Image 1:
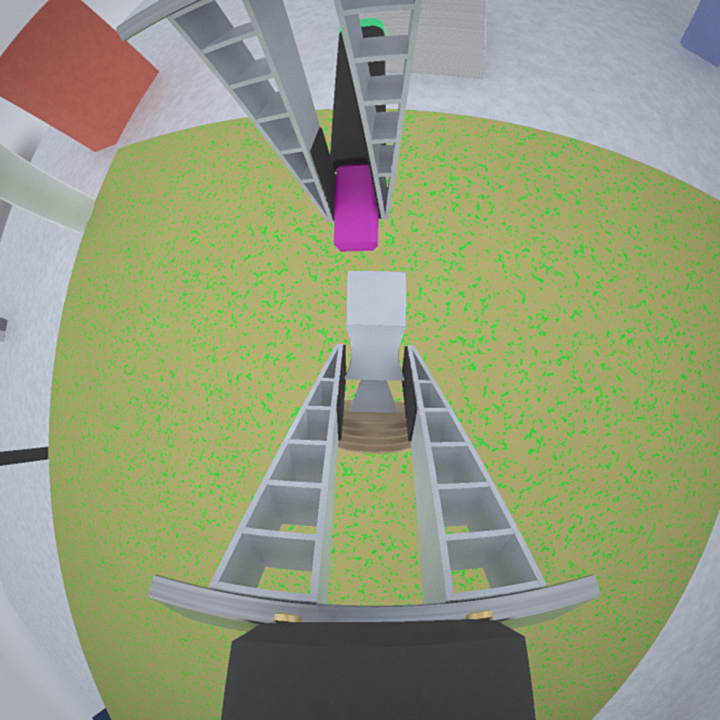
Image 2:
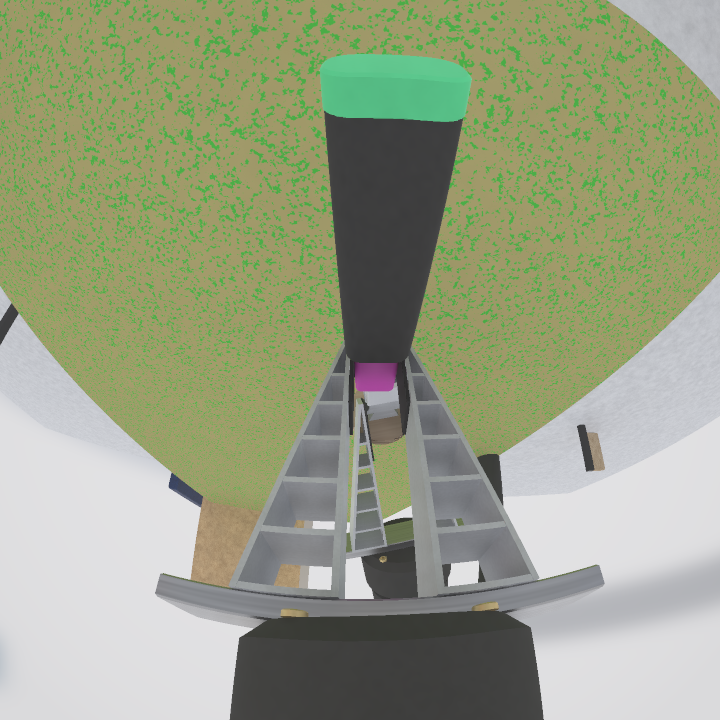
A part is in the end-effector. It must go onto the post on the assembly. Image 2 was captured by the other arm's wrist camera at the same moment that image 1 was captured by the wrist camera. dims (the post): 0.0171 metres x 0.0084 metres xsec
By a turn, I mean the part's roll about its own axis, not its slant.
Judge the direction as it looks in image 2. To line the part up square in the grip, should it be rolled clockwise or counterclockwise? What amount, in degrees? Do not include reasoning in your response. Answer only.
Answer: 0 deg
